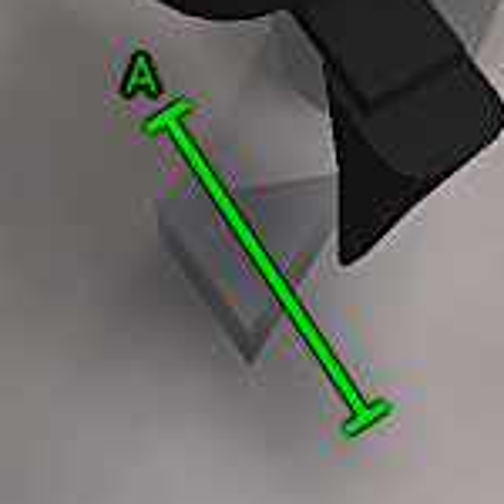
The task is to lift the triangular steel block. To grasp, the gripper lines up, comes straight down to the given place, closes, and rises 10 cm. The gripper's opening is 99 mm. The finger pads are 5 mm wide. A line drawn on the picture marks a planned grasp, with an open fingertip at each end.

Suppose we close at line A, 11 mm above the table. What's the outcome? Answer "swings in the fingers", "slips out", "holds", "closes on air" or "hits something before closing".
holds
